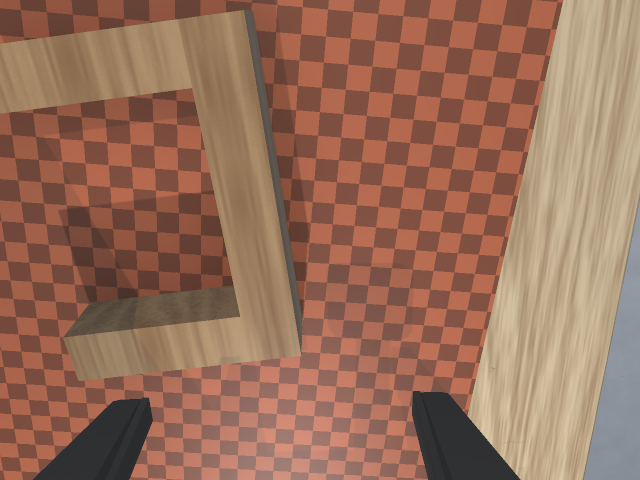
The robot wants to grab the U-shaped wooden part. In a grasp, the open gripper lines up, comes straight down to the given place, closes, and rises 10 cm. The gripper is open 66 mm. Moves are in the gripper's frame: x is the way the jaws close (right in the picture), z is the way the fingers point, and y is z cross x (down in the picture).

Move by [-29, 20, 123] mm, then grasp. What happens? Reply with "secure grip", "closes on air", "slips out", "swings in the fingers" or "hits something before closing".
secure grip

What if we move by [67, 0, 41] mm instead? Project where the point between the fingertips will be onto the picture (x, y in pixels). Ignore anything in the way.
[496, 316]
